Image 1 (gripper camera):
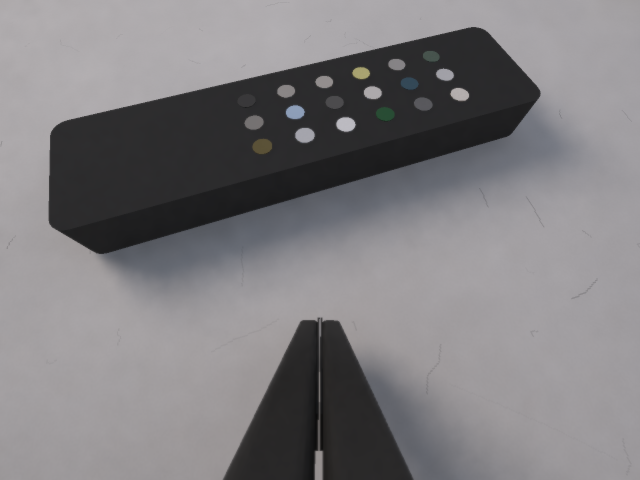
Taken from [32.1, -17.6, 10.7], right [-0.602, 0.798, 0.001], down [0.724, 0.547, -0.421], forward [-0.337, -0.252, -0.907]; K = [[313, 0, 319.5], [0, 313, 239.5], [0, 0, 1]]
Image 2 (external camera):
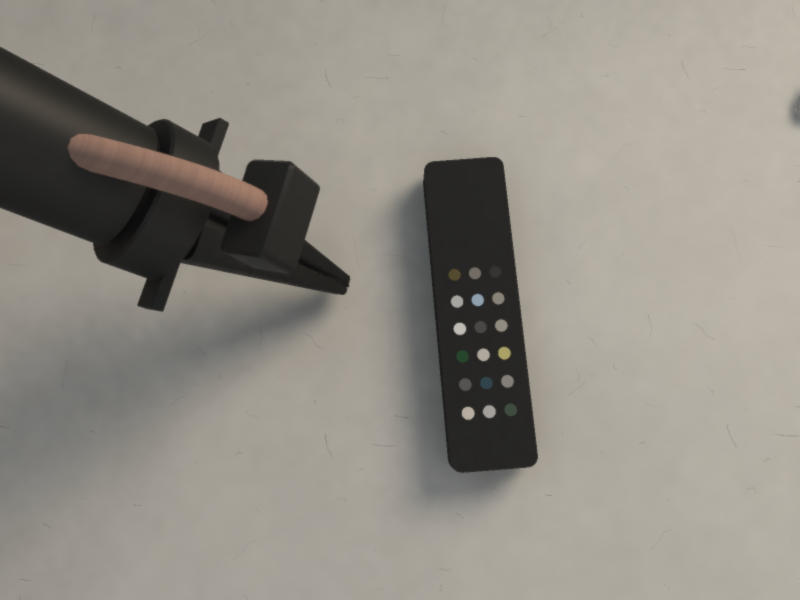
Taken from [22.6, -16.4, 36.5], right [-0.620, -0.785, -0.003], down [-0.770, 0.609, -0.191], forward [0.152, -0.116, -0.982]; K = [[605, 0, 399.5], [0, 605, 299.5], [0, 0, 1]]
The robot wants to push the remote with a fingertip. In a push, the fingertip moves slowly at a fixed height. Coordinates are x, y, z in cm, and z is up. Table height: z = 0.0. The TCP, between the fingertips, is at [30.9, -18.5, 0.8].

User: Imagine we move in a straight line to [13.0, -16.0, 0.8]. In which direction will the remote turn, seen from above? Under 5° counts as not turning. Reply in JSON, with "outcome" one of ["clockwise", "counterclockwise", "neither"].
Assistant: {"outcome": "neither"}

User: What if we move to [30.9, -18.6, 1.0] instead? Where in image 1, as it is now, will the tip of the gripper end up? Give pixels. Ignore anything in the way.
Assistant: [317, 328]
